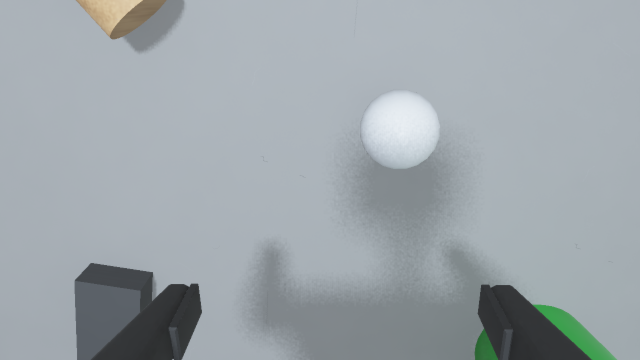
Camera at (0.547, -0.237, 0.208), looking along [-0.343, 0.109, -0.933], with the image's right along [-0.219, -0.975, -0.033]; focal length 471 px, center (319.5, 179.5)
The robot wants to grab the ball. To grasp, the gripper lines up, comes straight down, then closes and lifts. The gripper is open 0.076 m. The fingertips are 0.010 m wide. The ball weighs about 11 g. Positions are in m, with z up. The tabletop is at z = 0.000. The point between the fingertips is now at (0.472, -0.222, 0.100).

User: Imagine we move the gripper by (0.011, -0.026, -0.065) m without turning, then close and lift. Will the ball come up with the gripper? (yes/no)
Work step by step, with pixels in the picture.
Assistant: Open fingertips: (300, 165) and (497, 164)
Their height above the table: 0.035 m
Way in: clear.
Between the pads: nothing. They close 0.003 m short of it.
Answer: no
